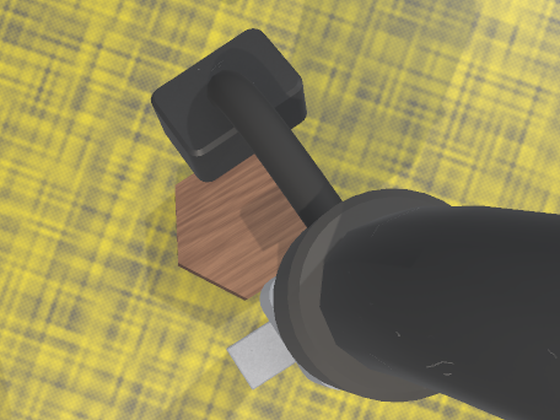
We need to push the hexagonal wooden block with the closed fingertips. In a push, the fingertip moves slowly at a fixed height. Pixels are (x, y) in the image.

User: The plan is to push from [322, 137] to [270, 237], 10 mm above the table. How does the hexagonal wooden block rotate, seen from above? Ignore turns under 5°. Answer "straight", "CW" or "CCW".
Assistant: CW
